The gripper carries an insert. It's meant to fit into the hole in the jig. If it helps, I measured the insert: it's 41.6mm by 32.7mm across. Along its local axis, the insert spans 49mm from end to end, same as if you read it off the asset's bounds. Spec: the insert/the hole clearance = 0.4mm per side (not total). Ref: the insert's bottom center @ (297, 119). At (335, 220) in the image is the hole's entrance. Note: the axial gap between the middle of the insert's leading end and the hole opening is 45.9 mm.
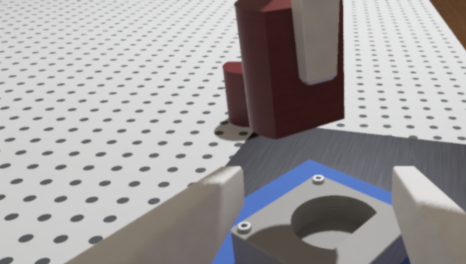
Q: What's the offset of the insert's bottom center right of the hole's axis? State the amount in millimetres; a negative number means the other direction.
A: -17.0

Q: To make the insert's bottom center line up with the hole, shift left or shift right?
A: right

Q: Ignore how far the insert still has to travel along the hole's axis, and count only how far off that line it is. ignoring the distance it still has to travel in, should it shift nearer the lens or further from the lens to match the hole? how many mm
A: nearer the lens, 11.7 mm

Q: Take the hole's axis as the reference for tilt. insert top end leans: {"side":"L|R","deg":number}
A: {"side":"L","deg":2.2}

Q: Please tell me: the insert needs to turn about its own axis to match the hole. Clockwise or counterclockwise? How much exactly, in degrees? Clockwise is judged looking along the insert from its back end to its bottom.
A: counterclockwise, 17.4 deg

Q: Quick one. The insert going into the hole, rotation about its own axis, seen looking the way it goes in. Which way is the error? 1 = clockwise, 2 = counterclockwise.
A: 1
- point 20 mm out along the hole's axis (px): (336, 184)
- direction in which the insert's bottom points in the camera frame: [0.02, 0.85, 0.53]
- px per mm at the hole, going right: 2.1
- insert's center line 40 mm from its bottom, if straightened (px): (294, 25)
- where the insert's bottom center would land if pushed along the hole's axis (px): (300, 206)
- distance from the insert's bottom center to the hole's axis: 20.7 mm
